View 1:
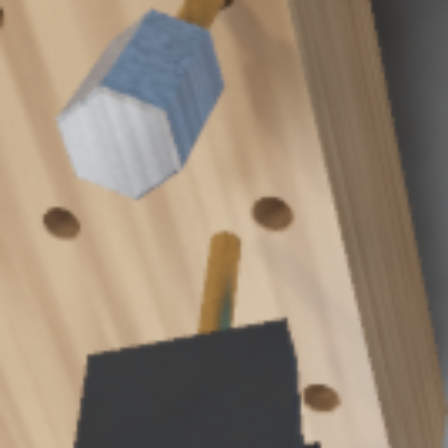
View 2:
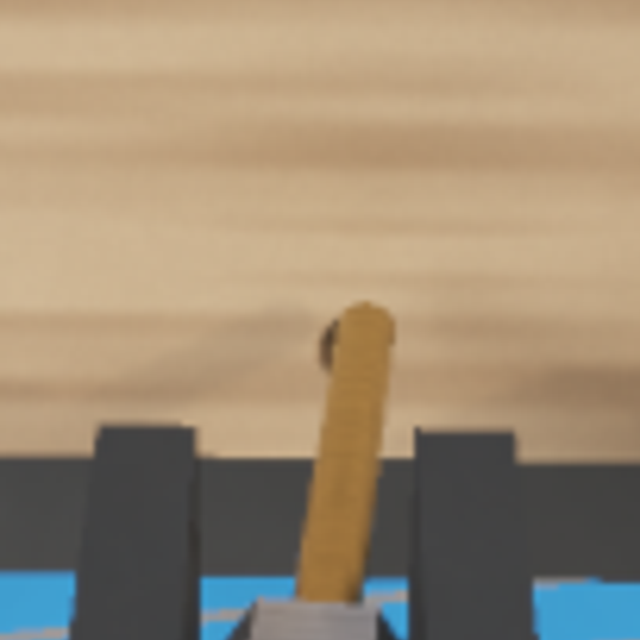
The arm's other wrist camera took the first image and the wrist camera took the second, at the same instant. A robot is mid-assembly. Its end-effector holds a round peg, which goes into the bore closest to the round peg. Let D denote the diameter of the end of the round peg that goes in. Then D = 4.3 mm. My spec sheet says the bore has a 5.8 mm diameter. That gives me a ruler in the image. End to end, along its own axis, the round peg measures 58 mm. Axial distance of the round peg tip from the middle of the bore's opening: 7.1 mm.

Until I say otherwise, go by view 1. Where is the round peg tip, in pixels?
(225, 243)
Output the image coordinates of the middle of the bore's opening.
(272, 214)
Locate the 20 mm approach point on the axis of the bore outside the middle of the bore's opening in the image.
(237, 307)
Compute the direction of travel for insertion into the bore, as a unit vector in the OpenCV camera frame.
[0.26, -0.54, 0.80]
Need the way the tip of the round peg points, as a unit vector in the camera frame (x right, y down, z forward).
[0.09, -0.60, 0.80]
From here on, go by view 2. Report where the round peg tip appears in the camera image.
(366, 327)
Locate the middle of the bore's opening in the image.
(356, 351)
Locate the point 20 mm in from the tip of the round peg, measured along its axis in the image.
(344, 483)
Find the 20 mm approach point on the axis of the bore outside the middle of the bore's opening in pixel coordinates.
(361, 463)
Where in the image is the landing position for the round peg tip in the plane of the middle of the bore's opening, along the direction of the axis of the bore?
(364, 292)
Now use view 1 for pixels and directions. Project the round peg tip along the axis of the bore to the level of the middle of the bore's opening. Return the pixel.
(238, 212)
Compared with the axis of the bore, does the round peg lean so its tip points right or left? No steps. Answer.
left
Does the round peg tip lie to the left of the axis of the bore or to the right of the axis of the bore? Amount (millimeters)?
4.5 mm left
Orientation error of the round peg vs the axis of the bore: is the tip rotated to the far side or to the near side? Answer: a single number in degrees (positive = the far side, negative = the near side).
0
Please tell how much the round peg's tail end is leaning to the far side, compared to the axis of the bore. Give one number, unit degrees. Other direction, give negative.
0
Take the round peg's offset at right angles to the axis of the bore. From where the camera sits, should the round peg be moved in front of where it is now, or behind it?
in front
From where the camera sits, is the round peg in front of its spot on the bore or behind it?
behind
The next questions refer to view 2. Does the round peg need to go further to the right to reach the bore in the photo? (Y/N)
N
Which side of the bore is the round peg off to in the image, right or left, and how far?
Right, 0.9 mm
